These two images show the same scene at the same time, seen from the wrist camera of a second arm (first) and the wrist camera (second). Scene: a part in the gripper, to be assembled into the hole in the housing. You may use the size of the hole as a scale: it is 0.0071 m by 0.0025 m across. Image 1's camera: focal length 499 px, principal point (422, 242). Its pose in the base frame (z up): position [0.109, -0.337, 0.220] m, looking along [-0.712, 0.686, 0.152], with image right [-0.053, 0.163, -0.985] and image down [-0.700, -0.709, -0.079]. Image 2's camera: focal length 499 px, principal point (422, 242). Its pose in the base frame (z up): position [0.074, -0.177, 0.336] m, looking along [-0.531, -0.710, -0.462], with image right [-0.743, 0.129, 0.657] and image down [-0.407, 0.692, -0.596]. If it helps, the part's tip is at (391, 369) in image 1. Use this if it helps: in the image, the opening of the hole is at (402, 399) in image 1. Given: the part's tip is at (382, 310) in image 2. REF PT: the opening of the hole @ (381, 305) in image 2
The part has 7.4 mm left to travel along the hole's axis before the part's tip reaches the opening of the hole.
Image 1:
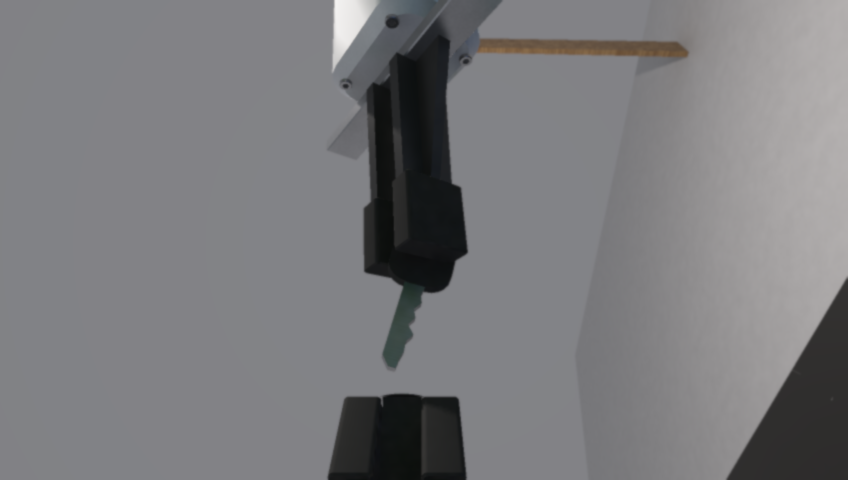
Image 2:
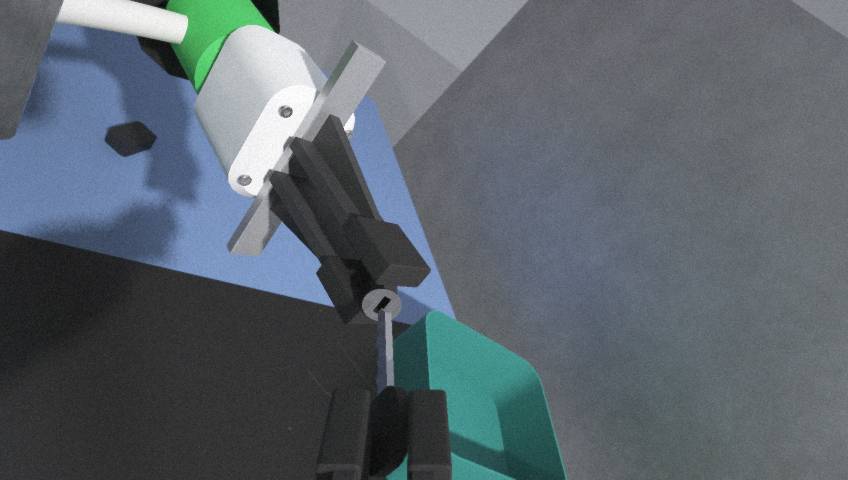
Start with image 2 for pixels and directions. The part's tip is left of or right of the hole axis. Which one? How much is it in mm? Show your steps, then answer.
Tip at (382, 310), hole at (381, 305)
Gap along the axis ≈ 7.4 mm
Pushed straight in, it lands at (383, 297)
Its miss has a component of 1.4 px right
Scale that way ≈ 3.13 px/mm
Offset = 1.4 / 3.13 = 0.4 mm
Answer: Right, 0.4 mm

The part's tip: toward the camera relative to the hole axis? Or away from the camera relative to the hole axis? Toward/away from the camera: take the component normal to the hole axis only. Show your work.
Image 2: tip at (382, 310), hole at (381, 305)
Image 1: tip at (391, 369), hole at (402, 399)
Let g be the gap along the axis, d the offset away from image 2's camera, and s the offset to the right in image 2
s ≈ 0.4 mm
In image 2 it looks 1.7 mm out along the axis: 0.58 g + 0.82 d = 1.7
In image 1 it looks 7.5 mm out along the axis: 0.98 g - 0.1 d - 0.19 s = 7.5
Solving: g = 7.4 mm, d = -3.2 mm
Answer: Toward

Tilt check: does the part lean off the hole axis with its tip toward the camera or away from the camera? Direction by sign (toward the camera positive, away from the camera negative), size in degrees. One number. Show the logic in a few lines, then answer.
If it were straight, the part would be seen about 36° from end-on
It's seen about 53° from end-on
Its rear end leans 53 - 36 = 17° away from the camera, so its tip points toward the camera
Answer: 17

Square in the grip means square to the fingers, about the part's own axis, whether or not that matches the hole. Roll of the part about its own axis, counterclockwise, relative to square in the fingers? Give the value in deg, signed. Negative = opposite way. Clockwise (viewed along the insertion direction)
-28

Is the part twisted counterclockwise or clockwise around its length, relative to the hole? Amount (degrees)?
Counterclockwise, 7°

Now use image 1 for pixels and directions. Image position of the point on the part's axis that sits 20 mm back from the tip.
(409, 307)

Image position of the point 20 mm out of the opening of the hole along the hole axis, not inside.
(403, 324)

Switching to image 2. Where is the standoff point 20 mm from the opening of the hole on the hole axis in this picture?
(378, 345)

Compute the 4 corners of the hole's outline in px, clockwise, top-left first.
(384, 295), (391, 299), (379, 314), (372, 310)

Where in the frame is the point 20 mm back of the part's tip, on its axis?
(384, 369)

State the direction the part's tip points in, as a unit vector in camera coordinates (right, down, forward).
[-0.08, -0.71, 0.70]

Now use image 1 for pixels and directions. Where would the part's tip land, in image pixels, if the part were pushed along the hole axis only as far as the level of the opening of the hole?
(390, 398)

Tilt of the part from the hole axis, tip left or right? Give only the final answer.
Left
